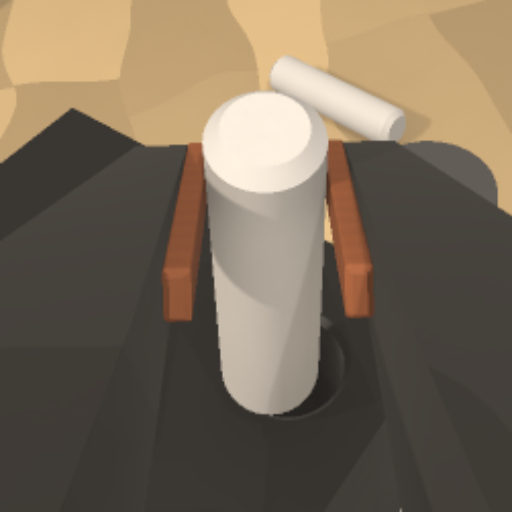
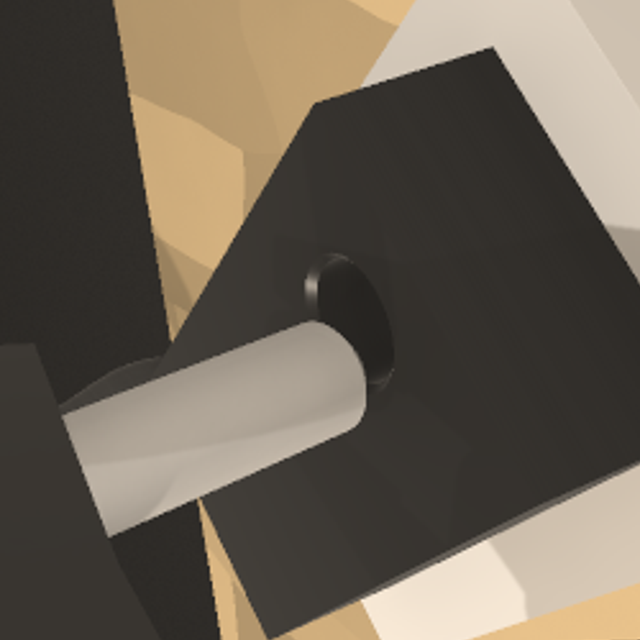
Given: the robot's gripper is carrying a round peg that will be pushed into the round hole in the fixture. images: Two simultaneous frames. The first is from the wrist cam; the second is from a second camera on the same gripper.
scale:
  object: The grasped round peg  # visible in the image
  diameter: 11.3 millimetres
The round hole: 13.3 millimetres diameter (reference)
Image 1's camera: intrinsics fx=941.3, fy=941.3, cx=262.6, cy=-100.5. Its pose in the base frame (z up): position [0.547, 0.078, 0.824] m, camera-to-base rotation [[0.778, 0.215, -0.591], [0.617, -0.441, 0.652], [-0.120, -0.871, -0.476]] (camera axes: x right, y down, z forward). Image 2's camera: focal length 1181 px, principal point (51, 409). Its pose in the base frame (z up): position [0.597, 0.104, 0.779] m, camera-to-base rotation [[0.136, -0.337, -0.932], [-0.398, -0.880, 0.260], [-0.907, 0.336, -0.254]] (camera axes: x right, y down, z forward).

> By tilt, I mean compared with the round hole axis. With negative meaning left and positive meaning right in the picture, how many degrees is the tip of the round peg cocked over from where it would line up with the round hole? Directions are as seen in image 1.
-5°
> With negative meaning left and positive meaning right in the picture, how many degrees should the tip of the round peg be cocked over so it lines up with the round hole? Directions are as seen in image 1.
5°
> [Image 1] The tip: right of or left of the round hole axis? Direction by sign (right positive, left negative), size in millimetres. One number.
-3
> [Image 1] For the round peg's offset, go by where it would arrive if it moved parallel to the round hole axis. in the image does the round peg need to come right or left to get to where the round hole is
right
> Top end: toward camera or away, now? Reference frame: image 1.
toward
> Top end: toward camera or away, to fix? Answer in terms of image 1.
away
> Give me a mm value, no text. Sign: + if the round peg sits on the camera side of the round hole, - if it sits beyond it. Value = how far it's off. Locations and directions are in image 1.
4
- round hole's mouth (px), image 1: (289, 361)
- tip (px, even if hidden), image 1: (269, 370)
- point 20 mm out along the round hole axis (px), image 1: (271, 248)
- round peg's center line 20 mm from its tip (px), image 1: (268, 277)
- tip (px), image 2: (335, 372)
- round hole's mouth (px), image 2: (347, 324)
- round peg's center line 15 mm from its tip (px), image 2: (215, 422)
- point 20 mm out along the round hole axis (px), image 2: (171, 390)
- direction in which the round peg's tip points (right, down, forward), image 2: [0.84, -0.32, 0.43]
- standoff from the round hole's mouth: 4 mm
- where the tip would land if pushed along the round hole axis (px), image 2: (371, 358)
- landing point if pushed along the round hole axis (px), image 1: (274, 392)
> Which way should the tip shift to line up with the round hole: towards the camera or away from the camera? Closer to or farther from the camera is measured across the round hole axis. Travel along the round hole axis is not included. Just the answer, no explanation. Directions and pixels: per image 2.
away
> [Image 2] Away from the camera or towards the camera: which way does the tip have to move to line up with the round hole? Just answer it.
away
